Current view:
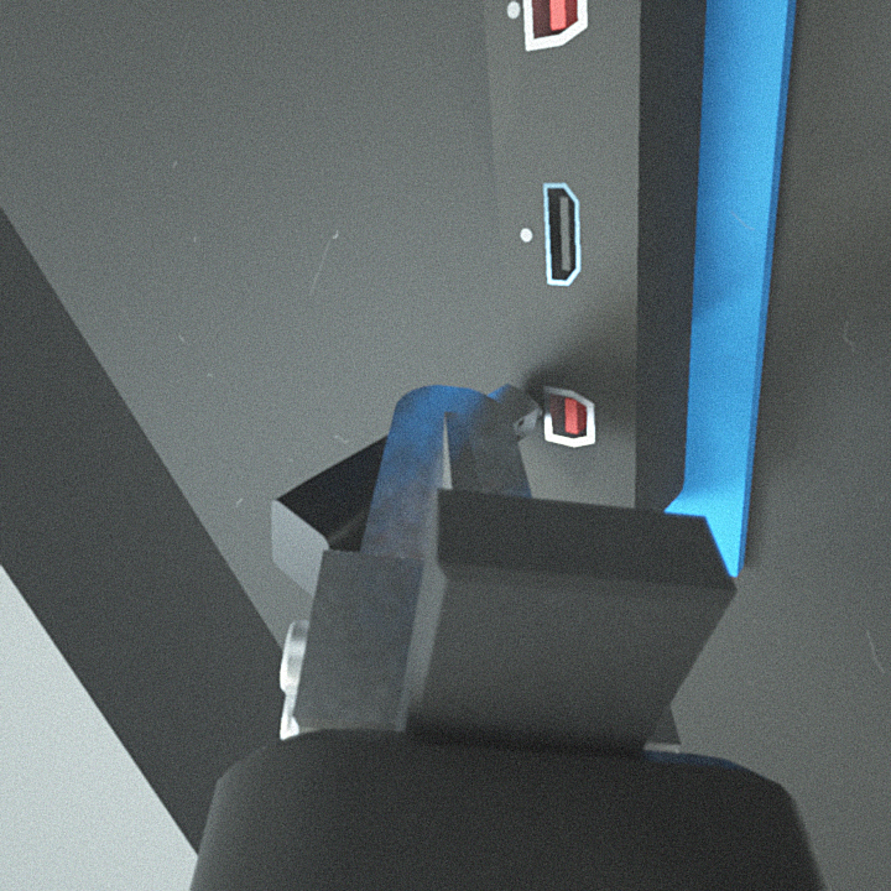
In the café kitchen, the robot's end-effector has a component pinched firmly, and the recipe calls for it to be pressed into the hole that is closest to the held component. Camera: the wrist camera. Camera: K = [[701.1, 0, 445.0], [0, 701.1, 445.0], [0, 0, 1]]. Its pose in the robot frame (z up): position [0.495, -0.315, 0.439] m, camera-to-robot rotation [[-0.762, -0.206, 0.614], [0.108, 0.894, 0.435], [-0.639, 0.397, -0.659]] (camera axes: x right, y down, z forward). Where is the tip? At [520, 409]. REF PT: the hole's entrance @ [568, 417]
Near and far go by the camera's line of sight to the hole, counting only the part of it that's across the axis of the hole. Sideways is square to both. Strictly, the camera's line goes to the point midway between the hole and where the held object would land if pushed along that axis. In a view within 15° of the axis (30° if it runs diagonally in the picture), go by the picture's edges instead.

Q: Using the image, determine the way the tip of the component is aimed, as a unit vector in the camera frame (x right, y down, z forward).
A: [0.63, -0.40, 0.66]
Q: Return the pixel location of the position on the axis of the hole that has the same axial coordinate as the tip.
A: [561, 423]
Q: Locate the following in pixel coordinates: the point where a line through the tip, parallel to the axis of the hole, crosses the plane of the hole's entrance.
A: [528, 404]
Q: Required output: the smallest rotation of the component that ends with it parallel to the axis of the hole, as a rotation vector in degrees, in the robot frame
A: [0, 0, 0]
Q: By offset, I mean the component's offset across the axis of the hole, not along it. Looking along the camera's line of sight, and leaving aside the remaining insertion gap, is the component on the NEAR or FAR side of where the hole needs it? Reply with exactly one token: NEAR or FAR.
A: FAR
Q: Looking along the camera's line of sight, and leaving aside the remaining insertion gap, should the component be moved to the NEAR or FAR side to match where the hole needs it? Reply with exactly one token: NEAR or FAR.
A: NEAR
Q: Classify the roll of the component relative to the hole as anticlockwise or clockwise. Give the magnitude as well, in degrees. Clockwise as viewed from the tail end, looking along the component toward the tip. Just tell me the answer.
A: Clockwise, 18°
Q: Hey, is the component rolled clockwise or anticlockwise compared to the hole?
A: Clockwise
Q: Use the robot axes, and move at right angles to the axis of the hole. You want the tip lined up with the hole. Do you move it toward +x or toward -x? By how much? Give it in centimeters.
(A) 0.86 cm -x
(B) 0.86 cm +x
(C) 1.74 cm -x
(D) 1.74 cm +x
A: A
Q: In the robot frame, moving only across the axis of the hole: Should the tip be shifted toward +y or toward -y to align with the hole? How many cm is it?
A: +y, 0.09 cm
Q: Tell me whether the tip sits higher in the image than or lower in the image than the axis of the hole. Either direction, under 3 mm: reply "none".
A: Higher
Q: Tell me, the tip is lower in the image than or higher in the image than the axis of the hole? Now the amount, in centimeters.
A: Higher, 0.61 cm
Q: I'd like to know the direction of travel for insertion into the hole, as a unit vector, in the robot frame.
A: [0.00, 0.00, -1.00]
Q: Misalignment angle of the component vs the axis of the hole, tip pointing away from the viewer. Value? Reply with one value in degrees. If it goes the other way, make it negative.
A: 0
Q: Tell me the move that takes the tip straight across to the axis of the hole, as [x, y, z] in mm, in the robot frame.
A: [-8.6, 0.9, 0.0]
